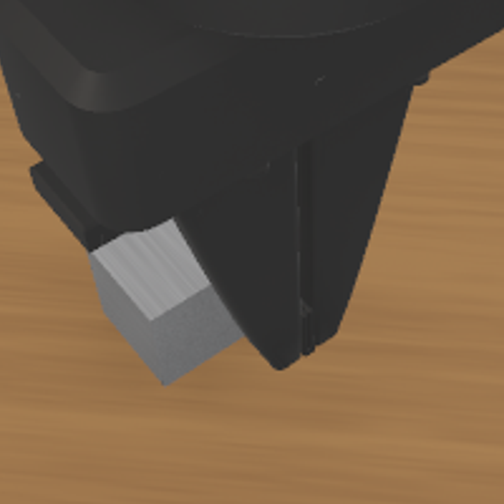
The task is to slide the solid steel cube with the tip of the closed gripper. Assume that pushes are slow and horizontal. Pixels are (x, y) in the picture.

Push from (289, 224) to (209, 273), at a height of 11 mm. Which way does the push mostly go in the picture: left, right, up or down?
left

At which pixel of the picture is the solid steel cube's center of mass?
(175, 286)

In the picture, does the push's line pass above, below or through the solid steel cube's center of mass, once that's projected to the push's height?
Through it

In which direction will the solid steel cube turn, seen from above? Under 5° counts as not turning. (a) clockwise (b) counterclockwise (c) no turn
c
